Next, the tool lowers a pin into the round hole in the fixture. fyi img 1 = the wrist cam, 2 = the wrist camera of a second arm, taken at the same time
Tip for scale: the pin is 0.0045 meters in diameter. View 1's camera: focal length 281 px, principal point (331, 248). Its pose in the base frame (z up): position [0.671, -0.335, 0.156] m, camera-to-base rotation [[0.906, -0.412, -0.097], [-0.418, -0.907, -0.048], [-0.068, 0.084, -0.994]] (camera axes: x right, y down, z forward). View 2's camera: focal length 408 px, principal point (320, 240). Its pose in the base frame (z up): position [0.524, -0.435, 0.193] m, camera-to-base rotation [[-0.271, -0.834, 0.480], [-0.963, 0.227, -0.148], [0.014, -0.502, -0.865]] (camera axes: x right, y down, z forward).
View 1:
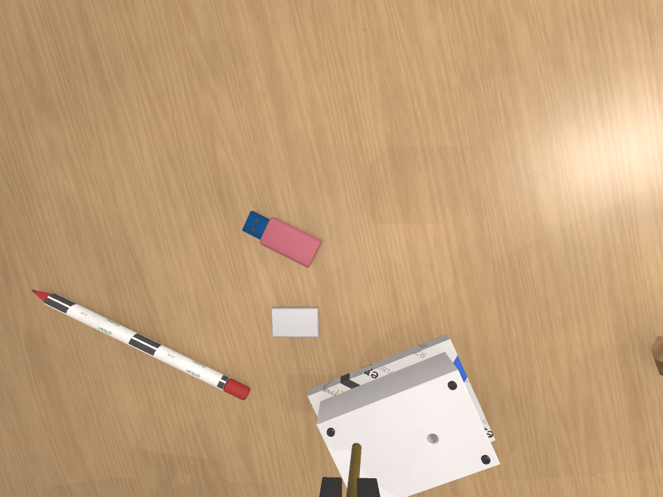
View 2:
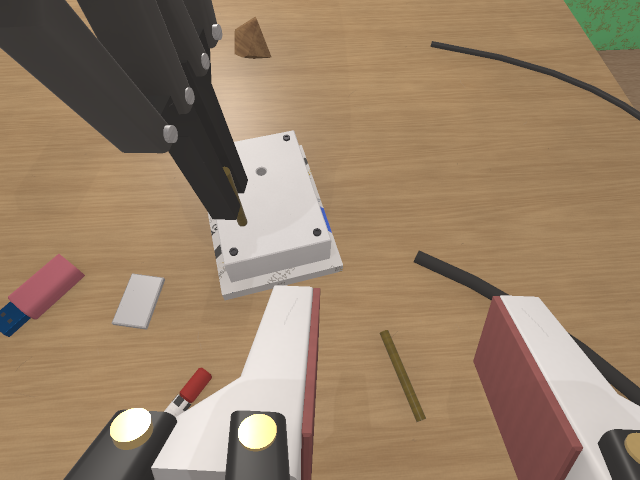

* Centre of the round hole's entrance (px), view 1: (432, 439)
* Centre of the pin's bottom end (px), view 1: (356, 447)
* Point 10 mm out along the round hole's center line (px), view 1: (438, 456)
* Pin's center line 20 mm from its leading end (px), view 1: (353, 486)
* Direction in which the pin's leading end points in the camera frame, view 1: [0.16, -0.09, 0.98]
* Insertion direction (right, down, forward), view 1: [0.07, -0.08, 0.99]
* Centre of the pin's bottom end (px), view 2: (242, 222)
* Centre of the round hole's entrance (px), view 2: (261, 171)
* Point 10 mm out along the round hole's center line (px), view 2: (259, 158)
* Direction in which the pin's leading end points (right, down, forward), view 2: [0.00, 0.42, 0.91]
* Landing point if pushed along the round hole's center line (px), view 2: (244, 229)
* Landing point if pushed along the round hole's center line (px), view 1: (356, 436)

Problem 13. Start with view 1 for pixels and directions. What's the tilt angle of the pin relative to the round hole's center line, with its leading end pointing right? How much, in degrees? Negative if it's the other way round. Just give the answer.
+5.3

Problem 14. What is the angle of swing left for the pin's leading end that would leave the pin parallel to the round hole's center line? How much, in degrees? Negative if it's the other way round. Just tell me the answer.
+5.3
